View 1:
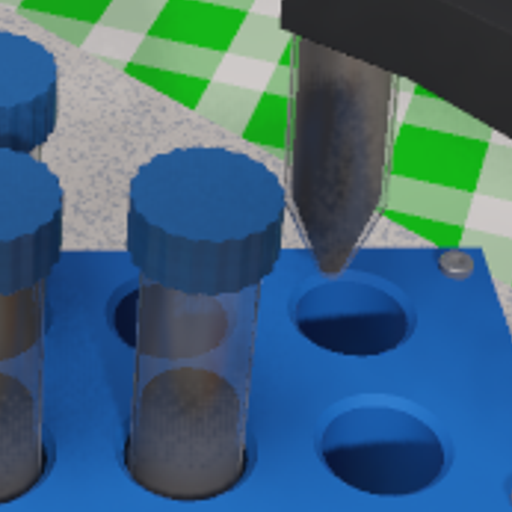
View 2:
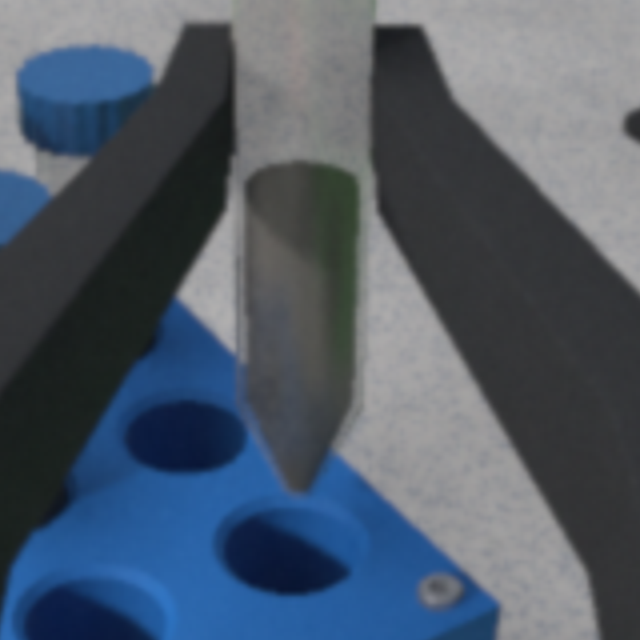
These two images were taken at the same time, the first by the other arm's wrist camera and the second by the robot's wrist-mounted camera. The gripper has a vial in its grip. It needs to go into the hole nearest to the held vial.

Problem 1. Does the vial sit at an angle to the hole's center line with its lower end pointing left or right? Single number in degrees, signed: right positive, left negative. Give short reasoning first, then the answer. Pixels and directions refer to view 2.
Lower end at [299, 489]
50 mm back along its center line: [302, 148]
If it were straight, that would be at [303, 157]
The difference has a component of 1.2 px left
At about 8.62 px/mm, that's 1.2 / 8.62 = 0.1 mm
Its back end leans asin(0.1 / 50) = 0° that way
Answer: 0

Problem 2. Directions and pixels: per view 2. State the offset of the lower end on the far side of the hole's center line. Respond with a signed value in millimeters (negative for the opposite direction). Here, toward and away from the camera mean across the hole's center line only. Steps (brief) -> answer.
View 2: lower end at [299, 489], hole at [291, 543]
View 1: lower end at [330, 271], hole at [352, 311]
Let g be the gap along the axis, d the offset away from view 2's camera, and s the offset to the right in view 2
s ≈ 1.0 mm
In view 2 it looks 7.2 mm out along the axis: 0.74 g + 0.67 d = 7.2
In view 1 it looks -4.3 mm across the axis (right is positive): -0.95 d + 0.31 s = -4.3
Solving: g = 5.3 mm, d = 4.9 mm
Answer: 4.9

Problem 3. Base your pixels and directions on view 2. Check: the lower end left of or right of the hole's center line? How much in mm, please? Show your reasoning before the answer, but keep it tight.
Lower end at [299, 489], hole at [291, 543]
Gap along the axis ≈ 5.3 mm
Pushed straight in, it lands at [298, 519]
Its miss has a component of 7.3 px right
Scale that way ≈ 7.63 px/mm
Offset = 7.3 / 7.63 = 1.0 mm
Answer: right, 1.0 mm

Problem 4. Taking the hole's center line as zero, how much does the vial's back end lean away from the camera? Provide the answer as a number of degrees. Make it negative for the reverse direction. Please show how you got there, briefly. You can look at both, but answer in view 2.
Lower end at [299, 489]
50 mm back along its center line: [302, 148]
If it were straight, that would be at [303, 157]
The difference has a component of 9.5 px away from the camera
At about 4.02 px/mm, that's 9.5 / 4.02 = 2.4 mm
Its back end leans asin(2.4 / 50) = 3° that way, so its lower end points towards the camera
Answer: 3

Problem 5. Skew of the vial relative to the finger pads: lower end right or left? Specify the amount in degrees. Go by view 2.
0°
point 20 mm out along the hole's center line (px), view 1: [366, 210]
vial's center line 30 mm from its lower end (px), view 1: [342, 111]
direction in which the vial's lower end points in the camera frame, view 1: [-0.03, 0.85, 0.53]
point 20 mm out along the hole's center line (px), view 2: [292, 425]
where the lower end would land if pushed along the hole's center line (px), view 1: [326, 297]
